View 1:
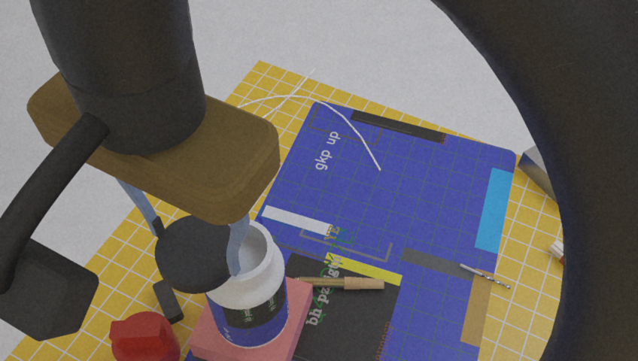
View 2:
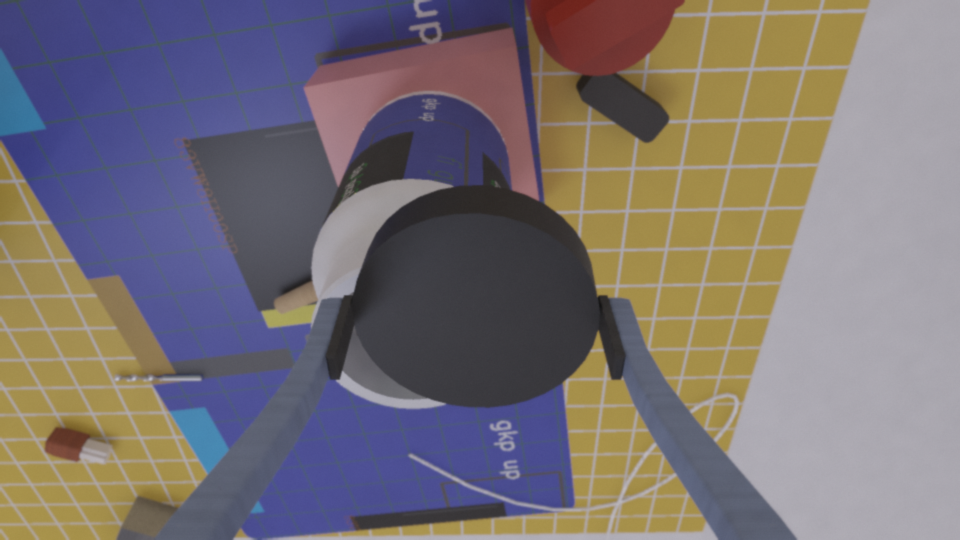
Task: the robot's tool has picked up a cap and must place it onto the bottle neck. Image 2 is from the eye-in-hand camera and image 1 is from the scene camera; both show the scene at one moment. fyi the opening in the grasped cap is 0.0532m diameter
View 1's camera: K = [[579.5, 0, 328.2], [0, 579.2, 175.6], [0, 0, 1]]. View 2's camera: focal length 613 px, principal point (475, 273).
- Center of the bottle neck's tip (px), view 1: (237, 248)
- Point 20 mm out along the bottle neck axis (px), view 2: (400, 397)
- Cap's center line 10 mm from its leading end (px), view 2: (475, 313)
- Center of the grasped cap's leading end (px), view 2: (477, 287)
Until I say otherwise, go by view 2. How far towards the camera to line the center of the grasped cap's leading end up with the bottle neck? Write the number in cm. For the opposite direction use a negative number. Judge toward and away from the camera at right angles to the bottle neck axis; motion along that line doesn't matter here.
-2.26
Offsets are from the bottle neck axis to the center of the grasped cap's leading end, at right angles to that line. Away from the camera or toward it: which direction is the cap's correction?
Away from the camera.
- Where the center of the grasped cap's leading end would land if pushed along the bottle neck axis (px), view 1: (199, 260)
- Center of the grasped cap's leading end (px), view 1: (198, 257)
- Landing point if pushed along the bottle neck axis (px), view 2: (477, 278)
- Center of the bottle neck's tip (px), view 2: (407, 343)
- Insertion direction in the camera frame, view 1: [-0.01, 0.60, 0.80]
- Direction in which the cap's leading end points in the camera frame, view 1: [-0.07, 0.58, 0.81]
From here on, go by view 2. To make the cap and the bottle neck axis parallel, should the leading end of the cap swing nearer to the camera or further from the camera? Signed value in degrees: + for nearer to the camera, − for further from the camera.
-0.8
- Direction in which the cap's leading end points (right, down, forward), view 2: [0.05, -0.57, 0.82]
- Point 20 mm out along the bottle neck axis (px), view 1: (234, 233)
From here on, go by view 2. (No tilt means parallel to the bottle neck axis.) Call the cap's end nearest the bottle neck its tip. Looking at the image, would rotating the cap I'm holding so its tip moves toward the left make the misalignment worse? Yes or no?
No
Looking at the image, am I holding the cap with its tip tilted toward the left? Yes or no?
No
